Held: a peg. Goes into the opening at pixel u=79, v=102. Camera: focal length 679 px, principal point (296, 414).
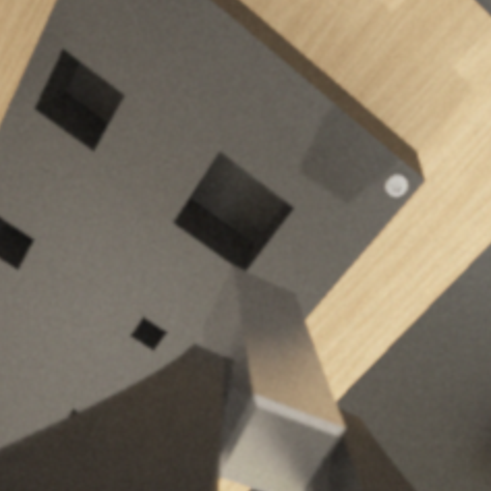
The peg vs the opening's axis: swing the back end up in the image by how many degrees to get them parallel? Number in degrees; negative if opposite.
-4

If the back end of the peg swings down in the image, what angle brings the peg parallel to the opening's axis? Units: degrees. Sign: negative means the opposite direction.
4

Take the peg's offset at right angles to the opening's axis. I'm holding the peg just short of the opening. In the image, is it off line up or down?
down

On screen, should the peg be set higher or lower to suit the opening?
higher

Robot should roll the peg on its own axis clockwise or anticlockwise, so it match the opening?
clockwise

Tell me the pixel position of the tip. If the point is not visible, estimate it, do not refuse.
(248, 307)

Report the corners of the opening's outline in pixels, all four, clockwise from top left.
(62, 47), (125, 95), (94, 152), (33, 109)

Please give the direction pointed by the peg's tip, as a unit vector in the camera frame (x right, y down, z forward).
[-0.14, -0.52, 0.85]

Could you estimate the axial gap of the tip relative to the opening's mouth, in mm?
40 mm

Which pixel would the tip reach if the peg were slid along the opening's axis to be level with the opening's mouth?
(266, 245)
